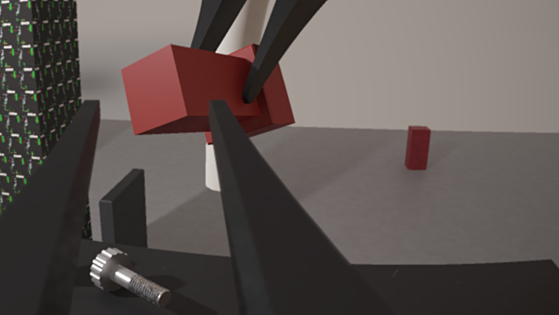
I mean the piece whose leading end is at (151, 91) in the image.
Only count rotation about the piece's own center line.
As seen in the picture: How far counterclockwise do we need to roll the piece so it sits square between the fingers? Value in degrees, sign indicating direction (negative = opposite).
-20
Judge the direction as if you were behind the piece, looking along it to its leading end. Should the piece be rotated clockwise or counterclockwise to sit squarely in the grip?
counterclockwise
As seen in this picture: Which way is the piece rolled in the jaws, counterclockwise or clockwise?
counterclockwise
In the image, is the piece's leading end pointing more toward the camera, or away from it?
toward
